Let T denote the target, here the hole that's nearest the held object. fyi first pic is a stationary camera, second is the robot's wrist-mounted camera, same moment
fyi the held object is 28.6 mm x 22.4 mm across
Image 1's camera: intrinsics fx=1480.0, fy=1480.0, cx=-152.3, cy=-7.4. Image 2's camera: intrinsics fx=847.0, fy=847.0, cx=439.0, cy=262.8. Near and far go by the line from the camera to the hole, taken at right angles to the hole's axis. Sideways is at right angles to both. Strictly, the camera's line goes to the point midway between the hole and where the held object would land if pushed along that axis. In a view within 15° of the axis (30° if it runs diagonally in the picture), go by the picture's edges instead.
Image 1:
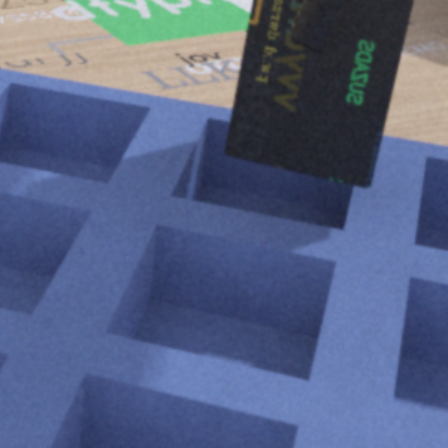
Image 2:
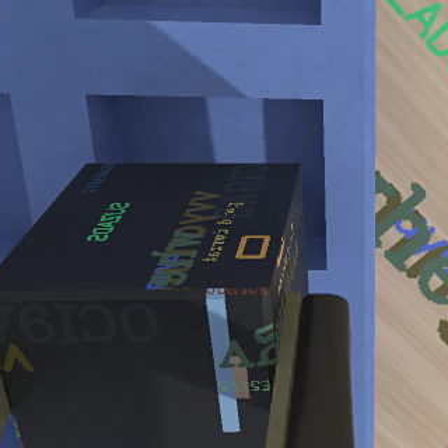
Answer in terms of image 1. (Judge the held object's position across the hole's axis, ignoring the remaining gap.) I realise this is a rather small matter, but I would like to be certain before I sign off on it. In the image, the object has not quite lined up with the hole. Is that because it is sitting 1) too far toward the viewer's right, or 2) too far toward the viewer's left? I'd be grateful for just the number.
1
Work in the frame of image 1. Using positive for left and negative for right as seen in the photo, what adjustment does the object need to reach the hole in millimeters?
+4.7 mm
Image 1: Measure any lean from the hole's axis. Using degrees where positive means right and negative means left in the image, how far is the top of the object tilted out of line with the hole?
4°
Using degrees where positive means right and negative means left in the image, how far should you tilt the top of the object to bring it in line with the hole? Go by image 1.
-4°
